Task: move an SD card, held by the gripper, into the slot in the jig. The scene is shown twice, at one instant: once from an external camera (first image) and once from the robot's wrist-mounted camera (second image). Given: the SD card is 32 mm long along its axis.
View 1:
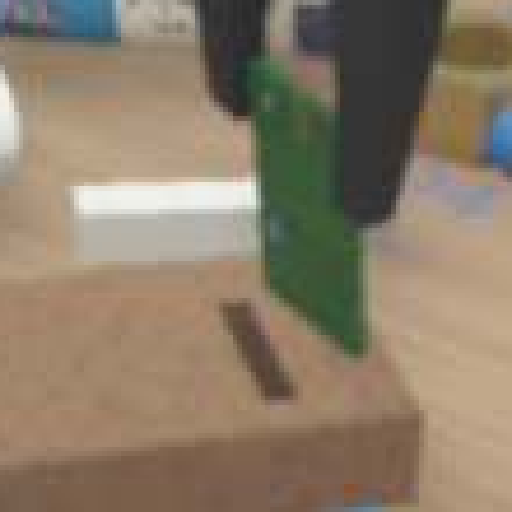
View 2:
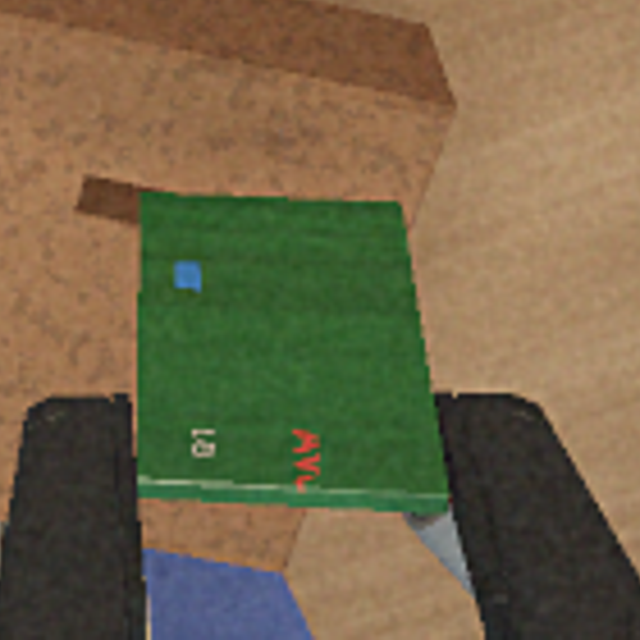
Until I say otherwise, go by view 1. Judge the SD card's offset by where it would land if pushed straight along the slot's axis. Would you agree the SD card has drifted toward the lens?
Yes
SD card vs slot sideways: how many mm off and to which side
7.5 mm, right
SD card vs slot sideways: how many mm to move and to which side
7.5 mm, left
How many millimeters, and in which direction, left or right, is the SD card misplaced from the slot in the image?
7.5 mm, right
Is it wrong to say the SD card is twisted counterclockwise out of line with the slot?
No
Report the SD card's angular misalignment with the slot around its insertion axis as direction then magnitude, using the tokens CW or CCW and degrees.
CCW 14
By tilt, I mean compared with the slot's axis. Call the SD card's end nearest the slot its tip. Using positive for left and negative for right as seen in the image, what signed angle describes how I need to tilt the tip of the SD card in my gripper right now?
5°
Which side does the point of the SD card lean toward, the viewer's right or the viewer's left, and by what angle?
The viewer's right, 5°
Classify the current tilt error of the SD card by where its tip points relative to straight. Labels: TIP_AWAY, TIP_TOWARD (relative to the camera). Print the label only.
TIP_TOWARD
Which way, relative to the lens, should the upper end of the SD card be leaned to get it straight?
Toward the lens
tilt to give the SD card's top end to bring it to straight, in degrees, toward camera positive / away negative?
+2°
